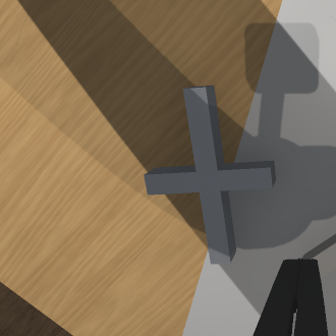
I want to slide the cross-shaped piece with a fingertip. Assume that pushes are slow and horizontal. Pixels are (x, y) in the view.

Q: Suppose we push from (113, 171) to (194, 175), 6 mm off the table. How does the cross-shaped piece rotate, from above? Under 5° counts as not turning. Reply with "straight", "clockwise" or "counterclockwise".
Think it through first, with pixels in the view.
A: In the view, it goes mostly right.
The center of mass is at (212, 177).
The push's line passes through the center of mass.
Pushing right, through the center of mass, slides it with almost no turn.
Answer: straight
